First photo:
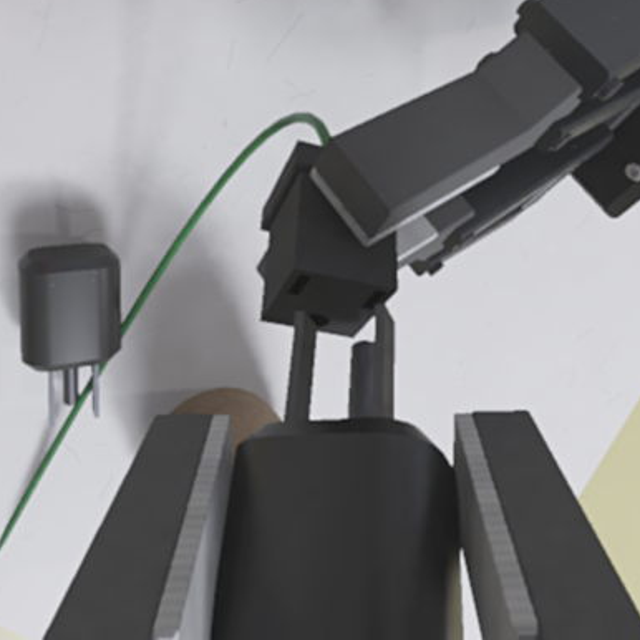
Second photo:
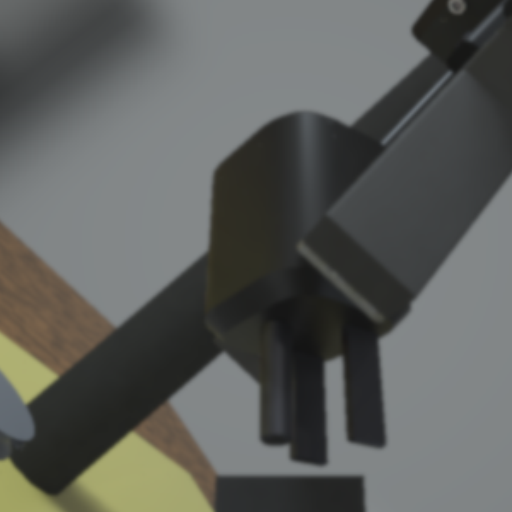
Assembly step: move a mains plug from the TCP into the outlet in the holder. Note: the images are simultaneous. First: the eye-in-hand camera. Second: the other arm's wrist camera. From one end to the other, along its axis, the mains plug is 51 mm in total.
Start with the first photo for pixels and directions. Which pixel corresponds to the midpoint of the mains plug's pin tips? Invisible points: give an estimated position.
[355, 329]

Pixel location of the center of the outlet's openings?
[326, 306]

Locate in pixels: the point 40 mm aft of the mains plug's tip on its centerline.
[339, 632]

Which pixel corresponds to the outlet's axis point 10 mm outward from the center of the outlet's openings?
[323, 365]

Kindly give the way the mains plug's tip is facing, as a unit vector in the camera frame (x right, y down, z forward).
[0.07, -0.76, 0.64]

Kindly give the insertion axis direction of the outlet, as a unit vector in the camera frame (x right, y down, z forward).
[0.03, -0.77, 0.64]

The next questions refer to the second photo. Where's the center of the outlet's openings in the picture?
[289, 487]

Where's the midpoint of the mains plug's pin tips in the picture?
[309, 449]

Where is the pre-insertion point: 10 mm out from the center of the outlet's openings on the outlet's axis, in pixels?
[289, 417]

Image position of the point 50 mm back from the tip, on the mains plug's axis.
[303, 163]

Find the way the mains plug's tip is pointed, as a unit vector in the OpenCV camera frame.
[0.01, 0.86, -0.51]

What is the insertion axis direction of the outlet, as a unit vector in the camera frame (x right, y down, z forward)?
[0.00, 0.88, -0.48]

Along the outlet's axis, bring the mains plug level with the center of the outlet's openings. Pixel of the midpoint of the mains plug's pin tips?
[309, 482]

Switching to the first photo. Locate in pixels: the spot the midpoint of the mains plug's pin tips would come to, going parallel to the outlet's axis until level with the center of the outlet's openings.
[355, 303]

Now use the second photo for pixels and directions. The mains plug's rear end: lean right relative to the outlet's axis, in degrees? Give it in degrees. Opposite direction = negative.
-1

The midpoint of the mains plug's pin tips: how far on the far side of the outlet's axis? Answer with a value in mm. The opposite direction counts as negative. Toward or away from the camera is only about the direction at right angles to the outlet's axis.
-4.1

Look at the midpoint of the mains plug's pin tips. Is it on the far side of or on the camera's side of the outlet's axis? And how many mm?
Camera's side, 4.1 mm

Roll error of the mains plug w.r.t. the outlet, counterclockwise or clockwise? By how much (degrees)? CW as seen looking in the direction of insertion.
Counterclockwise, 38°

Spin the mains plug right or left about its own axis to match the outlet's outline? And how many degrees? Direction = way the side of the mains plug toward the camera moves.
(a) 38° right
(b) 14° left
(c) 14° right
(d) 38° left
d

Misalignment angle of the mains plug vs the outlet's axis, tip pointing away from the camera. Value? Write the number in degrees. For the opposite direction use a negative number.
-2

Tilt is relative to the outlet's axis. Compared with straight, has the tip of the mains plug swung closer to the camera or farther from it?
closer
